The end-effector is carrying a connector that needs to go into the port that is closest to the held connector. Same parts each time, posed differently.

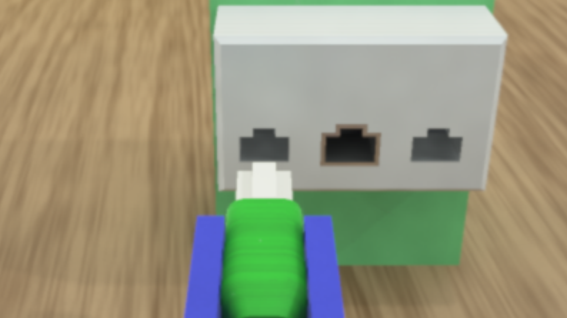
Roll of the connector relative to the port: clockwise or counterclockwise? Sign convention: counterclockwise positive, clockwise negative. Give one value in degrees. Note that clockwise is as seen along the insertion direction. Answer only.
0

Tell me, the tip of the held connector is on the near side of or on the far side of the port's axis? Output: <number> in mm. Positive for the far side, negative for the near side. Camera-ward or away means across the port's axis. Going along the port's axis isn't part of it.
0.0

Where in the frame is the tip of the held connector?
[264, 183]

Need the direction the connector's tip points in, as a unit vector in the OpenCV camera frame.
[0.00, -0.45, 0.89]

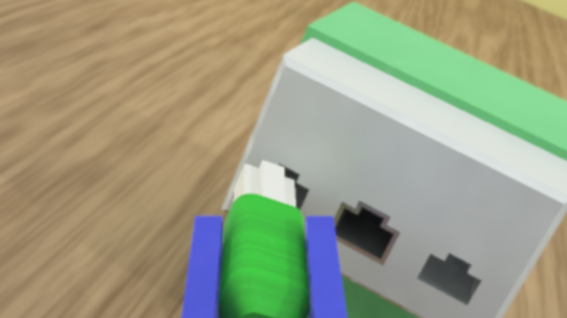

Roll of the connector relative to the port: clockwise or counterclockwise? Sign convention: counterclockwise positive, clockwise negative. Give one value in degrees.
-1

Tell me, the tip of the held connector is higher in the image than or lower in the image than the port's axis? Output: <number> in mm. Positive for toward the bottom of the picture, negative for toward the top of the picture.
-2.1

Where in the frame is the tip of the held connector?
[264, 183]

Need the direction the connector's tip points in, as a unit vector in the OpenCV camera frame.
[0.00, -0.45, 0.89]
